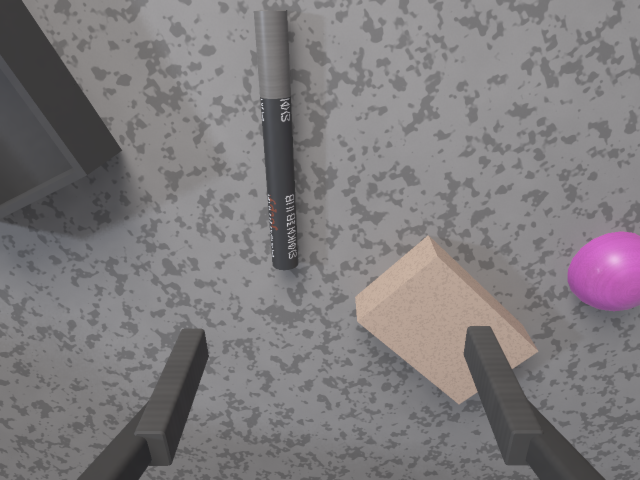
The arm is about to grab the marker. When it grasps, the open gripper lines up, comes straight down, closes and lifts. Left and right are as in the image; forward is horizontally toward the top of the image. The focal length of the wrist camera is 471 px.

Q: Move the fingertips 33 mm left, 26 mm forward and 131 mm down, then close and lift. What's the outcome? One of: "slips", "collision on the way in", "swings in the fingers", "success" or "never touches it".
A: success

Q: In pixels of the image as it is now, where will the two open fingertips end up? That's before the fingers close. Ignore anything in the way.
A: [198, 153] and [350, 150]

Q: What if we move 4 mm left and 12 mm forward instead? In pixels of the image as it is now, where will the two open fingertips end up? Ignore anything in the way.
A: [191, 312] and [458, 310]

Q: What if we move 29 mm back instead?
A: [215, 407] and [453, 406]

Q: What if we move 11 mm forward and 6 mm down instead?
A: [207, 305] and [464, 302]

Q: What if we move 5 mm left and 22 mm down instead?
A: [206, 305] and [435, 302]
